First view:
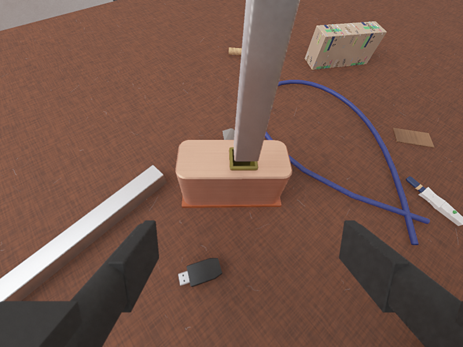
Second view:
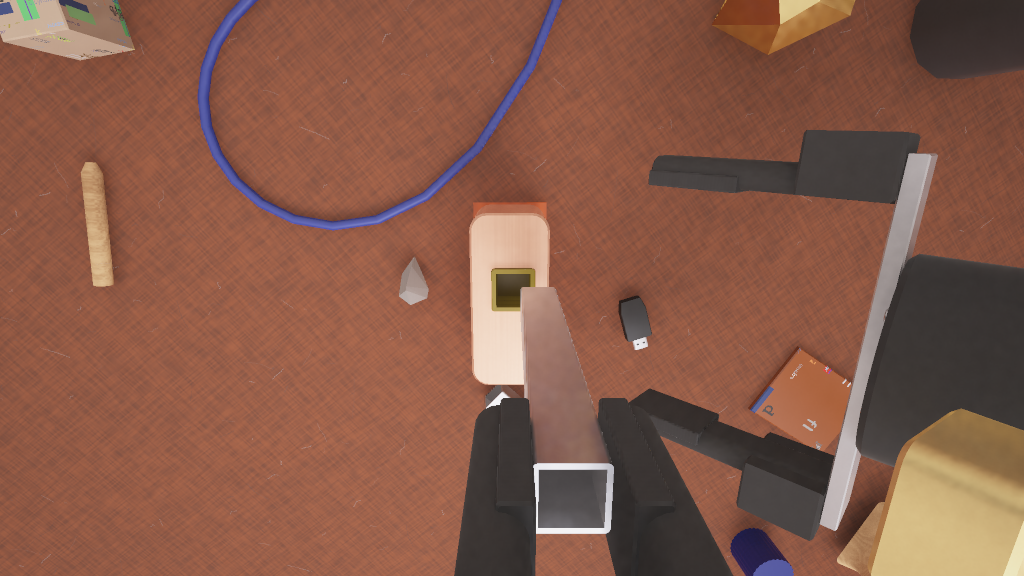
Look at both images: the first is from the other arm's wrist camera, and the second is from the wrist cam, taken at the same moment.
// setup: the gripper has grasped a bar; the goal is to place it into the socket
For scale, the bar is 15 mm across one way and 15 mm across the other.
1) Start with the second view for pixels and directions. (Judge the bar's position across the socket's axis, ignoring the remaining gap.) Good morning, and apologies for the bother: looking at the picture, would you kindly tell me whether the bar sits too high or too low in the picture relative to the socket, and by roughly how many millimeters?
Too low, by 1 mm
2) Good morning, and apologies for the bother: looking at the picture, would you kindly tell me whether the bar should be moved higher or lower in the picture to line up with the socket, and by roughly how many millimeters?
Higher, by 1 mm
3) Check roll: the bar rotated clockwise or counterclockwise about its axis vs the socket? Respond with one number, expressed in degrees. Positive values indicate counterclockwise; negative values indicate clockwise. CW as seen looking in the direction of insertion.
0
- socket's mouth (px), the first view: (243, 157)
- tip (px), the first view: (245, 151)
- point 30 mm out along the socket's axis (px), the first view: (248, 126)
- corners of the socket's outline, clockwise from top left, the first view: (232, 149), (253, 149), (255, 166), (232, 166)
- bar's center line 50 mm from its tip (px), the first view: (258, 76)
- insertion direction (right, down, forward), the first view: [-0.04, 0.55, 0.83]
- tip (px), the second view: (538, 303)
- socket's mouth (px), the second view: (513, 290)
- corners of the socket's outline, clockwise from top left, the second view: (496, 274), (530, 274), (530, 307), (496, 307)
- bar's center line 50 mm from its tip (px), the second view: (545, 345)
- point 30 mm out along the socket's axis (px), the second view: (513, 309)
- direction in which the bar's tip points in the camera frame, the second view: [0.00, -0.25, 0.97]
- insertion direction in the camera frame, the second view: [0.00, -0.25, 0.97]
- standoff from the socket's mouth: 19 mm
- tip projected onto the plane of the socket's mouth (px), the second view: (536, 292)
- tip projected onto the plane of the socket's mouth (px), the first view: (243, 169)
